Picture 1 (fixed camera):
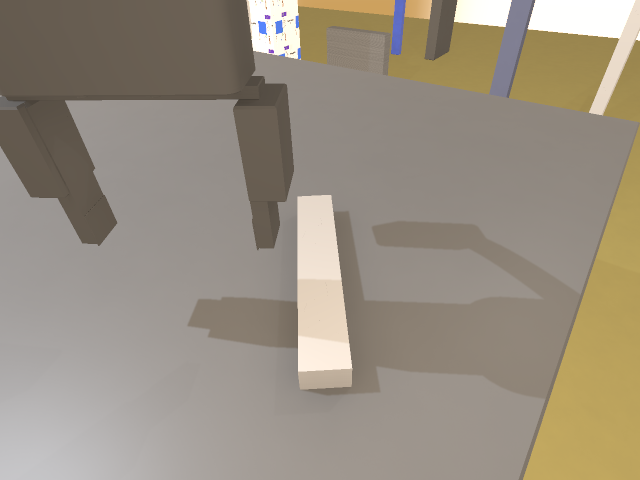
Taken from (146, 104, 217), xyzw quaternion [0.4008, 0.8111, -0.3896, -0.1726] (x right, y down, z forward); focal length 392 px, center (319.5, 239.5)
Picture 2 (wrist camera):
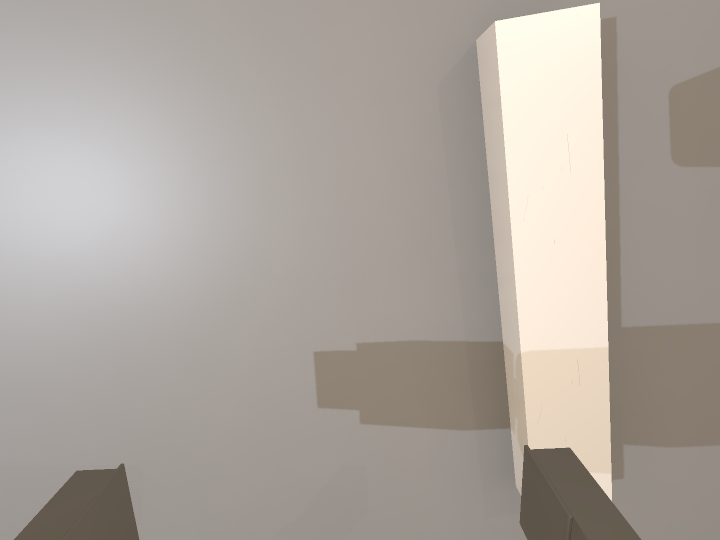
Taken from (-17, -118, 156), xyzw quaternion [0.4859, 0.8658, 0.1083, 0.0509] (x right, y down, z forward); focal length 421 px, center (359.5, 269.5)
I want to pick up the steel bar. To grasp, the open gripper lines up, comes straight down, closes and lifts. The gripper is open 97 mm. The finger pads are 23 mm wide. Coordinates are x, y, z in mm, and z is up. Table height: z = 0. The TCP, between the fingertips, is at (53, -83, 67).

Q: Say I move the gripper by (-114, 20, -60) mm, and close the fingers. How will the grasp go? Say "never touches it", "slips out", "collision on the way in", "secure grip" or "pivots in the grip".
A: pivots in the grip

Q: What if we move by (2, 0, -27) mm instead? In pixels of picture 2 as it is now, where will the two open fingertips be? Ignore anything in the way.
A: (174, 439) and (484, 425)

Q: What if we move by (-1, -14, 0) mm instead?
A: (79, 474) and (477, 456)

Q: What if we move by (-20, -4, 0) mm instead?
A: (152, 433) and (558, 414)

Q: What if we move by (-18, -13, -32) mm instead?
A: (170, 363) and (483, 349)

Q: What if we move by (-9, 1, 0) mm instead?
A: (152, 478) and (547, 460)

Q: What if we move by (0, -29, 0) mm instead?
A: (18, 450) and (423, 431)

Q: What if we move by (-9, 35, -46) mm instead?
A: (296, 427) and (564, 414)

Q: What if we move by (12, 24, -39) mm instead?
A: (237, 469) and (511, 457)
